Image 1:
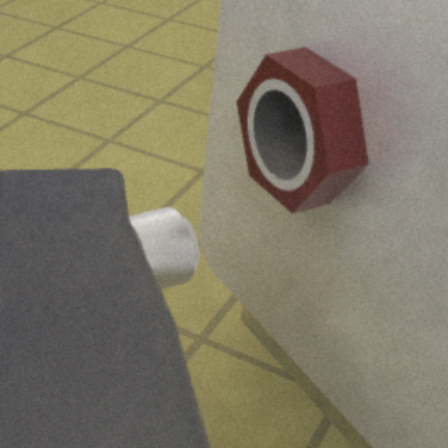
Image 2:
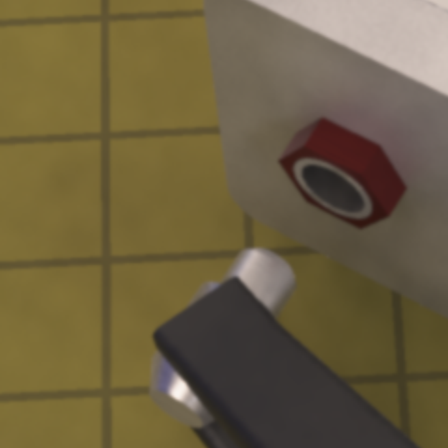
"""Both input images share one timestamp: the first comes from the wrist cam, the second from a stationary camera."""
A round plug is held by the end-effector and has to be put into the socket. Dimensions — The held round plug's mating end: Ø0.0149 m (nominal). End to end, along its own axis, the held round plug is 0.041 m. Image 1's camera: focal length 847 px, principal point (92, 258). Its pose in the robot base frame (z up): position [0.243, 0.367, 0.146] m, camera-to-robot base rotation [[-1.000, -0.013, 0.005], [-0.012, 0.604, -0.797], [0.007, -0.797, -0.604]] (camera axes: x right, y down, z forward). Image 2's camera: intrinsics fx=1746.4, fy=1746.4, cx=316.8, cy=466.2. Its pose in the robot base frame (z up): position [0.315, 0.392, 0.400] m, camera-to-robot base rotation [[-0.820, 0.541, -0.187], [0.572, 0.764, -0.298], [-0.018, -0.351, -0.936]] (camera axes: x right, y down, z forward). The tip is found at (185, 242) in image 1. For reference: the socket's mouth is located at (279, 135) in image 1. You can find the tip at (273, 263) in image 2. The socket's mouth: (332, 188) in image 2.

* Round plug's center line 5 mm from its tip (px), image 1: (162, 248)
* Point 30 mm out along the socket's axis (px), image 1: (118, 172)
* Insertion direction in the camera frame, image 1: [0.91, -0.24, 0.33]
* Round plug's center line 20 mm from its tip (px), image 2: (226, 333)
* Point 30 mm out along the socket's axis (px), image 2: (259, 301)
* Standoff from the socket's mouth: 1.04 cm
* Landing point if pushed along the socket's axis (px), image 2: (296, 227)
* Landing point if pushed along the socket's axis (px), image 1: (232, 230)
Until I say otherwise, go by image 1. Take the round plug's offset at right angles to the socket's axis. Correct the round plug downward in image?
No
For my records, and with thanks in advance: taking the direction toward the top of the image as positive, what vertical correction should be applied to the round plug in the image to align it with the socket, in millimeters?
+14.5 mm
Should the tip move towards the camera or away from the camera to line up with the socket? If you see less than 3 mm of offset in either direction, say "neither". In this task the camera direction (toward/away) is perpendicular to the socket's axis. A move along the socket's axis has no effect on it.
Towards
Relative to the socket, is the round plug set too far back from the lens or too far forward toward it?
Too far back from the lens, 23.4 mm.
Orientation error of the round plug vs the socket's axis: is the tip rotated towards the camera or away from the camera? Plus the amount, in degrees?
0°
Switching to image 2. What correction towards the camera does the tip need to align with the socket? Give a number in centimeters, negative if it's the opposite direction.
2.75
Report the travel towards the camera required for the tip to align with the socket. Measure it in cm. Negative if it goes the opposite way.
2.75
